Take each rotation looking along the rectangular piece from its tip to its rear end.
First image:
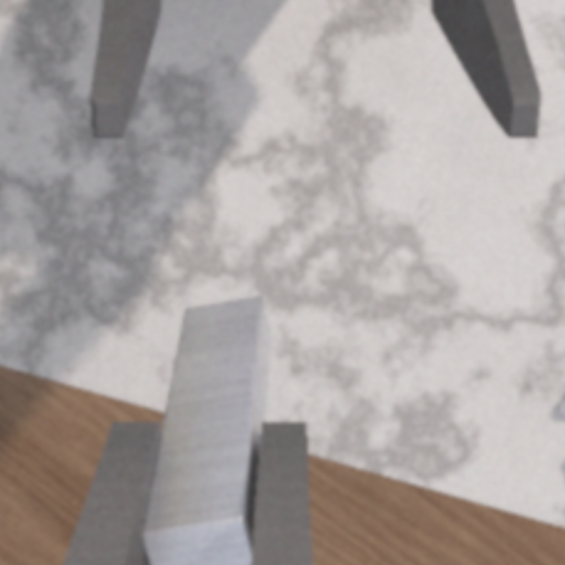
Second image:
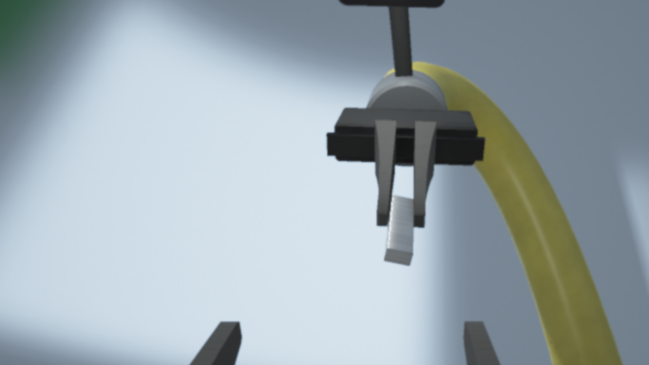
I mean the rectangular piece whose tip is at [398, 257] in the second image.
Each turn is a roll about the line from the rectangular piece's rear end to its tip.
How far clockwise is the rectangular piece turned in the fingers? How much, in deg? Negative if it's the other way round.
11
